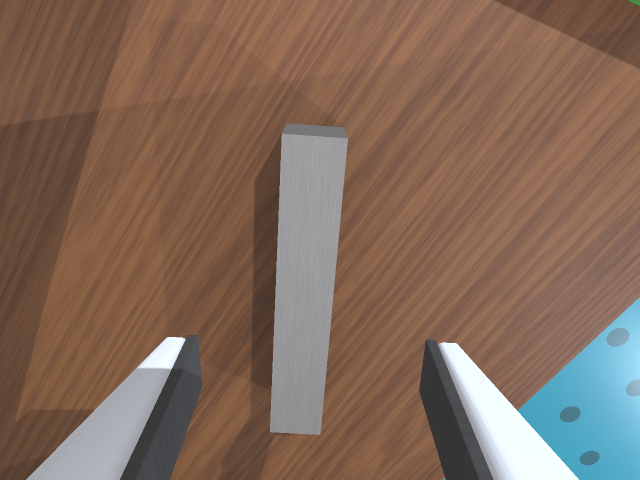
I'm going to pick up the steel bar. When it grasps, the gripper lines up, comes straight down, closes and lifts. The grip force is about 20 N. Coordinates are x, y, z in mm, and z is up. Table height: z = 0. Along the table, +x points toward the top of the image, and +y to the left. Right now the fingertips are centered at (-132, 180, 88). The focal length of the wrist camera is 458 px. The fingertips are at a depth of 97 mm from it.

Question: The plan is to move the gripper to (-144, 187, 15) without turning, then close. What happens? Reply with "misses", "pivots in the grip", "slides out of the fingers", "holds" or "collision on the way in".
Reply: holds

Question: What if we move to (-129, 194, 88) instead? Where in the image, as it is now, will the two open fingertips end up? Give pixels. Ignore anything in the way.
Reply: (134, 349) and (357, 353)

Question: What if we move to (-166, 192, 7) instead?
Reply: (227, 306) and (343, 308)

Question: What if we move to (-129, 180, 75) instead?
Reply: (213, 316) and (410, 320)

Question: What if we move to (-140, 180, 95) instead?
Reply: (197, 410) and (425, 414)
